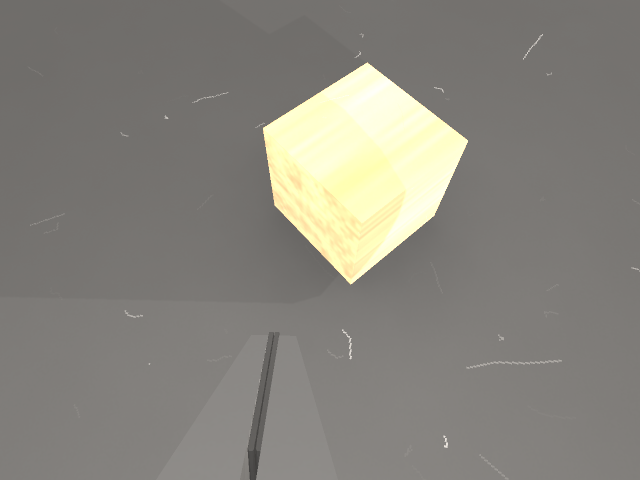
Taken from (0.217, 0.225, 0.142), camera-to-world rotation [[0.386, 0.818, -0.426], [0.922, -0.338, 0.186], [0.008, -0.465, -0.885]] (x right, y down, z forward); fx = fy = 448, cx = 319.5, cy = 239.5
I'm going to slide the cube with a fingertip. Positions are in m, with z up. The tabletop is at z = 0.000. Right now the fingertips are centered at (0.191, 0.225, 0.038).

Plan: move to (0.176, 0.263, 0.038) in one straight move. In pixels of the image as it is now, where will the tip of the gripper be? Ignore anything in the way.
(390, 250)

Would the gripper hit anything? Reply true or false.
false

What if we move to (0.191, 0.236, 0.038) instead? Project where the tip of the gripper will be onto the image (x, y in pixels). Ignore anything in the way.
(318, 339)

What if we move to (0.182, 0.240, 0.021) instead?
(318, 321)

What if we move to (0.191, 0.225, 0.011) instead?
(282, 379)
